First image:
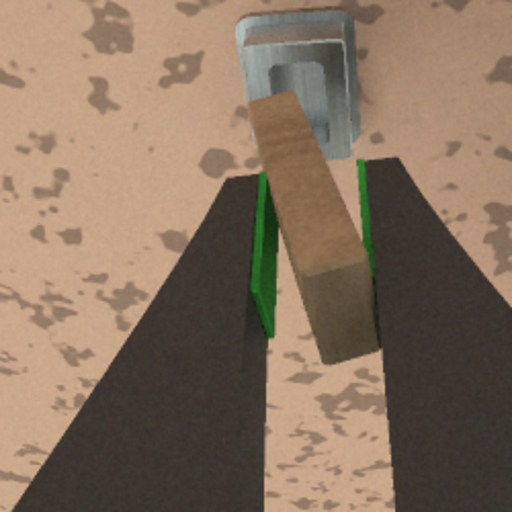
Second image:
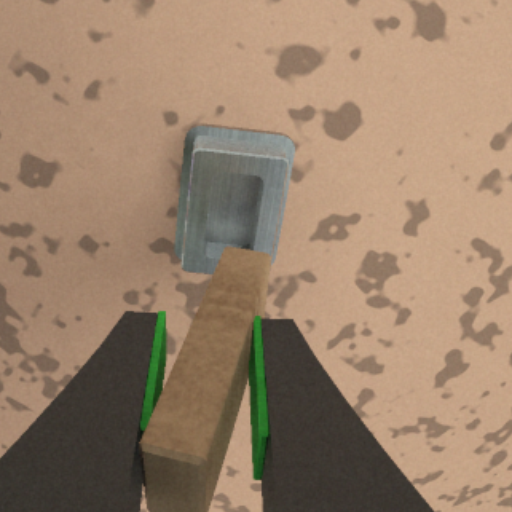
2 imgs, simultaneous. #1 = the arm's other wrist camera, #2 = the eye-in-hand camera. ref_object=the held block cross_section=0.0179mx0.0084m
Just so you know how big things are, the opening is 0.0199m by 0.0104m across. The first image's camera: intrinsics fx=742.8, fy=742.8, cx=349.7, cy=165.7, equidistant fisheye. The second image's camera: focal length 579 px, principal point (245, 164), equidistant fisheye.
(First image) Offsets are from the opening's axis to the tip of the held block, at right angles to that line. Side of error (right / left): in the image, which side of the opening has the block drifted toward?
Left
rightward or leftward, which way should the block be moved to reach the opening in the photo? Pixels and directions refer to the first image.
rightward
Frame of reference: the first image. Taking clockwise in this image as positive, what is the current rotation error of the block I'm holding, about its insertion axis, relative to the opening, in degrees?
-4°
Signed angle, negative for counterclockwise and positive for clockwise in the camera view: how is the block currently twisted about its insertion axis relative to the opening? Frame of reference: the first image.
-4°
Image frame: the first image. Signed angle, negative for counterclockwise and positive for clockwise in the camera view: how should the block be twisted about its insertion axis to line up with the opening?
4°
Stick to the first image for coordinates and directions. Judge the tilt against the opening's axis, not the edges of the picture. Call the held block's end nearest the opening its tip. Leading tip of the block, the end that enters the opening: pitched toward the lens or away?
Away
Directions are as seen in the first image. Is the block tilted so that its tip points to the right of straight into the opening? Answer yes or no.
no
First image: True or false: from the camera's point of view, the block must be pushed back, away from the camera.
True
